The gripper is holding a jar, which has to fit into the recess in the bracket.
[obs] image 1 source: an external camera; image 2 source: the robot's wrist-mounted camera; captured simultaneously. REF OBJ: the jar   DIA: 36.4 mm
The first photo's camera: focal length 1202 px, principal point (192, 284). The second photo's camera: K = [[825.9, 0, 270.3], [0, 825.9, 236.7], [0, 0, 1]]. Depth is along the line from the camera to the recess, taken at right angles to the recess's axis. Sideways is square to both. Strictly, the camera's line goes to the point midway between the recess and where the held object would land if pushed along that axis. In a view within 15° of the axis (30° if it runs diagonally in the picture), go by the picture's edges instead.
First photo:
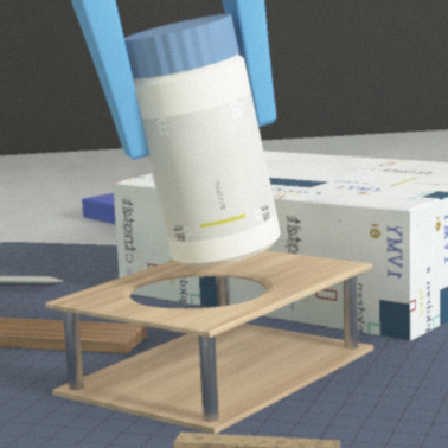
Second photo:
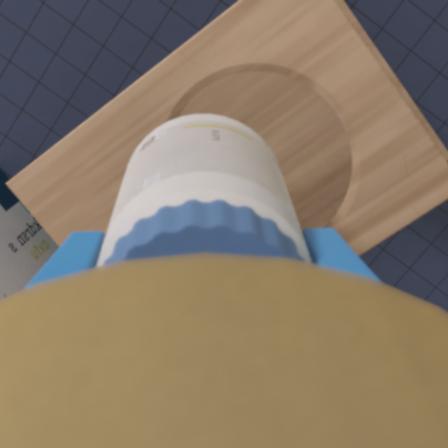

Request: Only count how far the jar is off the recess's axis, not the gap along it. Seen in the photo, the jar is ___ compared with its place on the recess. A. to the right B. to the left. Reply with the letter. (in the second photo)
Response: B
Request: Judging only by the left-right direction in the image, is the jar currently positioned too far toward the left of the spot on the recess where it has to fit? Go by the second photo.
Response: Yes
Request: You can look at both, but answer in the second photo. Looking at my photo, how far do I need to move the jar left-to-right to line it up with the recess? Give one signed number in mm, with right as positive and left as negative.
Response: +9 mm
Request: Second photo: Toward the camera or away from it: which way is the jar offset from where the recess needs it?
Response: Away
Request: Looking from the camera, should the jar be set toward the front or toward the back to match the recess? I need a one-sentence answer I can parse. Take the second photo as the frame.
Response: It should be set toward the front.
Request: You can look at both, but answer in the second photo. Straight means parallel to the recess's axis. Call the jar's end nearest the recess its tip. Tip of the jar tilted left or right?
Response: Left
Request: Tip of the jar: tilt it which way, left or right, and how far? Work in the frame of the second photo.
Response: 9° to the right
